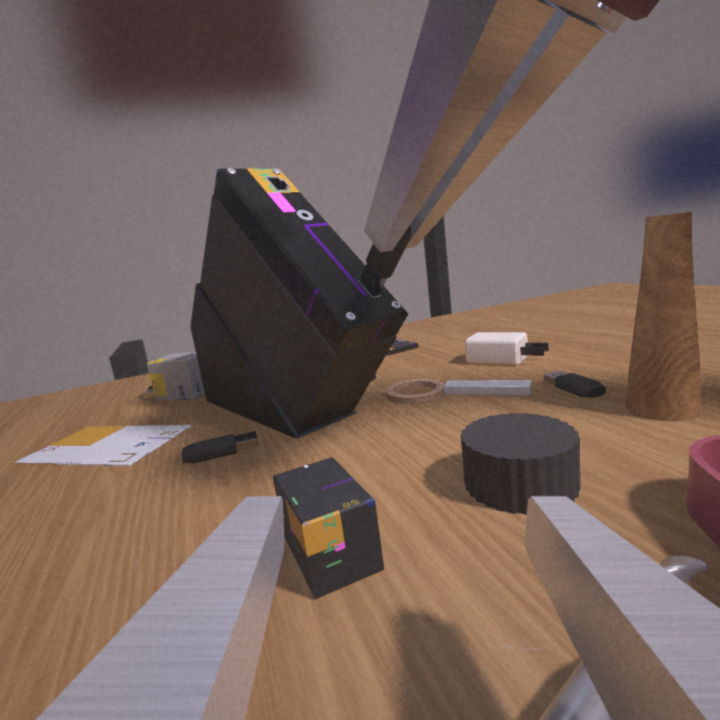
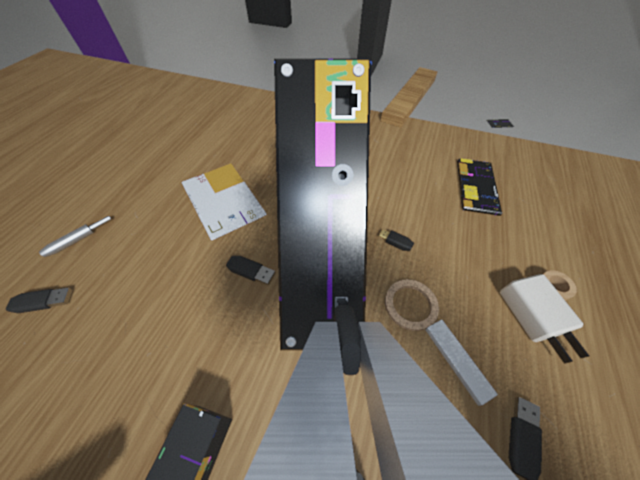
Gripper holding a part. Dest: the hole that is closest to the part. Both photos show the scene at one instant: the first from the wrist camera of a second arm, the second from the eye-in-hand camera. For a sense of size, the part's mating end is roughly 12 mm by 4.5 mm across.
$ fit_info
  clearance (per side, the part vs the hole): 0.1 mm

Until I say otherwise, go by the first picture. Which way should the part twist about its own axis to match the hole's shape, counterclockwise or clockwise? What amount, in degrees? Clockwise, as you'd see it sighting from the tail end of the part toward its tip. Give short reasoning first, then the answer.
Across its tip, its midline runs from [362, 279] to [376, 296]
Matched to the hole, that would run from [362, 279] to [376, 296]
So it's rolled about 0°
Answer: 0 degrees
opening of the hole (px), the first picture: [368, 288]
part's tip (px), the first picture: [369, 287]
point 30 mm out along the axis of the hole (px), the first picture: [393, 237]
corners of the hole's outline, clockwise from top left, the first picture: [358, 280], [365, 279], [379, 295], [372, 297]
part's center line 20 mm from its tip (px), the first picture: [384, 255]
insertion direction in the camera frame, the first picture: [-0.34, 0.65, 0.68]
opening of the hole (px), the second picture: [341, 310]
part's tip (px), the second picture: [341, 310]
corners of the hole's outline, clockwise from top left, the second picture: [336, 297], [346, 297], [346, 323], [335, 323]
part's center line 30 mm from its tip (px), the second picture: [347, 344]
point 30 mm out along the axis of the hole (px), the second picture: [348, 344]
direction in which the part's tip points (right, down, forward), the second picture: [0.00, -0.13, 0.99]
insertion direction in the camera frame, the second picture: [0.00, -0.13, 0.99]
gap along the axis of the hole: 0.2 mm
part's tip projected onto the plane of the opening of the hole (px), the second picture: [341, 310]
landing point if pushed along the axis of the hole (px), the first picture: [368, 288]

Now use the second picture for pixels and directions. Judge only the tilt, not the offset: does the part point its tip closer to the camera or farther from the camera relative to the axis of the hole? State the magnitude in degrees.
0 degrees

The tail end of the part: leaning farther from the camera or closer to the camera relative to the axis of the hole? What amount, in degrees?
0 degrees

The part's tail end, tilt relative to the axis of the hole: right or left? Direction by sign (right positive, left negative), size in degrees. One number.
0
